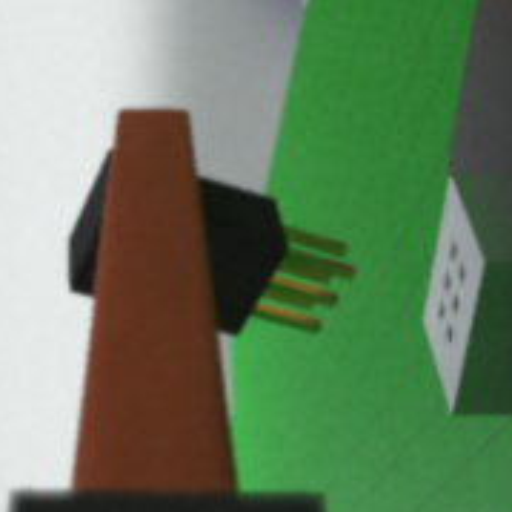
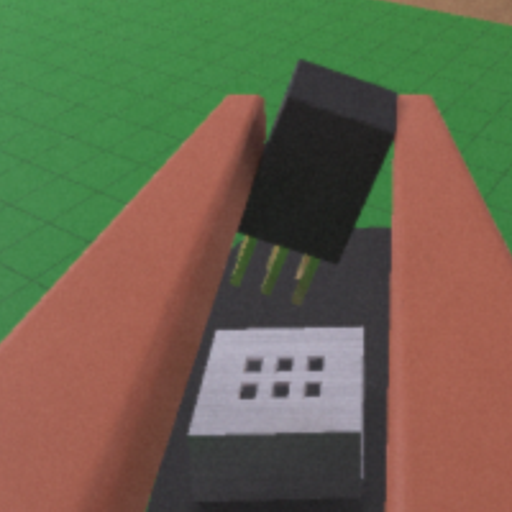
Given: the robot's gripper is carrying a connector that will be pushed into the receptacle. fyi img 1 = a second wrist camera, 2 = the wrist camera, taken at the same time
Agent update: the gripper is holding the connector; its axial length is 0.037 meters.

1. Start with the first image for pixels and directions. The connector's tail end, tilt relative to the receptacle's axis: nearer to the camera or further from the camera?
nearer
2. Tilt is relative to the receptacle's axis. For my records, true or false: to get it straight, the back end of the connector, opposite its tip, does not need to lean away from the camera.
False
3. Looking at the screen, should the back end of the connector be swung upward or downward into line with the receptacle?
downward
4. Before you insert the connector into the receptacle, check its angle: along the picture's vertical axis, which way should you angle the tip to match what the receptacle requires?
Up
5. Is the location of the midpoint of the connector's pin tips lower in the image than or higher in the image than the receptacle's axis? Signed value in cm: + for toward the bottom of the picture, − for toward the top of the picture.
-0.04
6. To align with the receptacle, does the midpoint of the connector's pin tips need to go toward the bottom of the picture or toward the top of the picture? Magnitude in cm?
down, 0.04 cm
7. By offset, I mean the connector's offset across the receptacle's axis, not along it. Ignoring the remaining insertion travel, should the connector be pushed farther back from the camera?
No.
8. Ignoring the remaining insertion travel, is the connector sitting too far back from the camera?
Yes.
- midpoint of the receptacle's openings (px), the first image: (451, 293)
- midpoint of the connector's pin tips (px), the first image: (331, 289)
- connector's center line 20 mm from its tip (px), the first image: (201, 252)
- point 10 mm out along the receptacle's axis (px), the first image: (378, 292)
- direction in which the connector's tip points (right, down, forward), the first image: [0.92, 0.26, 0.28]
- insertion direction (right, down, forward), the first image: [1.00, 0.02, 0.00]
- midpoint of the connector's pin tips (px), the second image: (269, 278)
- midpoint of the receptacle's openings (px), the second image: (283, 376)
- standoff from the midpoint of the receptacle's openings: 1.57 cm
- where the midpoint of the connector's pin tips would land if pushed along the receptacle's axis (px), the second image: (272, 360)
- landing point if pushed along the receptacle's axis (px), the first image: (443, 290)
